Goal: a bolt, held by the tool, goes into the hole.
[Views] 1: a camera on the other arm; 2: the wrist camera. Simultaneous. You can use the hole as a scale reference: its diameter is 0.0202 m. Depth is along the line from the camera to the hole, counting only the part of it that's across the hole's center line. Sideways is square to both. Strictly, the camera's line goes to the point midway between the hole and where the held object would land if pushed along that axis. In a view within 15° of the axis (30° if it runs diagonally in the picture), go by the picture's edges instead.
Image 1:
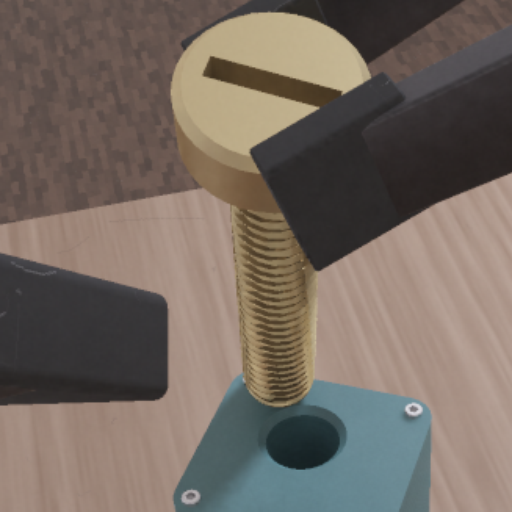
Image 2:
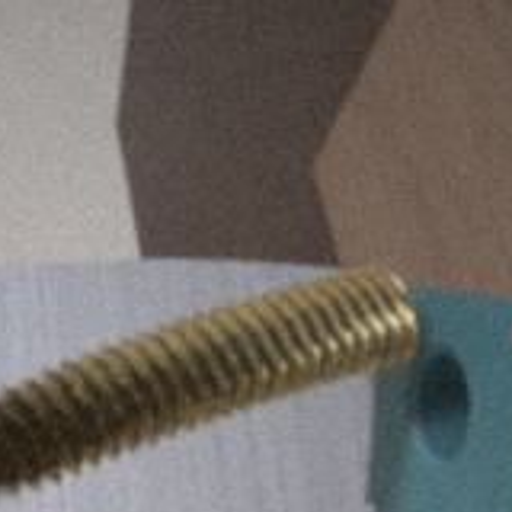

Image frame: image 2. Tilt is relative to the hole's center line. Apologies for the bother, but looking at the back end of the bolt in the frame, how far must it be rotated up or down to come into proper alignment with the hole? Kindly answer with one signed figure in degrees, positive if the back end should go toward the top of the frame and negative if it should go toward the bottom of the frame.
+18°
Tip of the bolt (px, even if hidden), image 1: (279, 377)
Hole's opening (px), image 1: (302, 436)
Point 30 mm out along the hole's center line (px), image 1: (294, 355)
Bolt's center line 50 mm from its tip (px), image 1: (276, 284)
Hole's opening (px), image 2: (434, 405)
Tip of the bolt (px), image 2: (389, 312)
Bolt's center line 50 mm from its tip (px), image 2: (159, 384)
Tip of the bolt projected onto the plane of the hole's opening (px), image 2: (409, 315)
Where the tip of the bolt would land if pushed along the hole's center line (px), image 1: (280, 388)

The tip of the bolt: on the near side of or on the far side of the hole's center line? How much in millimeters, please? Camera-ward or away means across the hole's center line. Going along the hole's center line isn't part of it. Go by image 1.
Far side, 19.5 mm

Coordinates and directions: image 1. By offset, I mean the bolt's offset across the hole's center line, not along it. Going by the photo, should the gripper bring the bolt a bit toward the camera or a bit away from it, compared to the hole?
A bit toward the camera, 19.5 mm.
